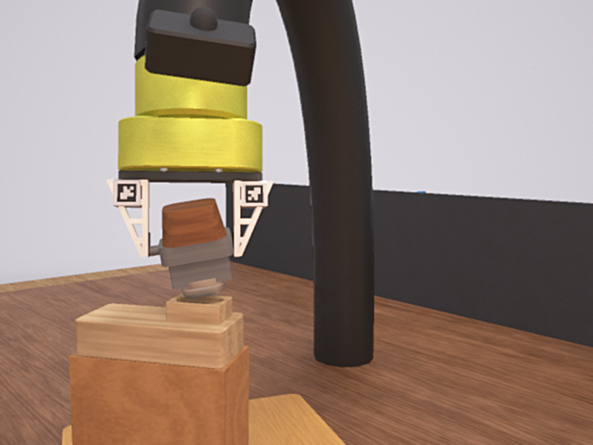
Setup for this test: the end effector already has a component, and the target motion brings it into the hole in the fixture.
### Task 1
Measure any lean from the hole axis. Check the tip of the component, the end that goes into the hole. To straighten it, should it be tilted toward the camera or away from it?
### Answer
Toward the camera
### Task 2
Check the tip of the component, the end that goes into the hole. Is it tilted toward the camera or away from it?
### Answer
Away from it
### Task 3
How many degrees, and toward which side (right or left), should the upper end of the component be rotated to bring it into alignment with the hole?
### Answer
9° to the right
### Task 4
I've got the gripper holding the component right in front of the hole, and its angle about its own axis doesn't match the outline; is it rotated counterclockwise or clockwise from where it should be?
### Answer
It's rotated 23° counterclockwise from where it should be.
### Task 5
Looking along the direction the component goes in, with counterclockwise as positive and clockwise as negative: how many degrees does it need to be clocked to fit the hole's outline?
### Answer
-23°
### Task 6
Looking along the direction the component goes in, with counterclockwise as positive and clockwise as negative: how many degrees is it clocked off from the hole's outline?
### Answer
23°
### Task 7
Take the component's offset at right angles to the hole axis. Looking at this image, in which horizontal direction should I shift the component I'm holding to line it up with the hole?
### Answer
To the left.
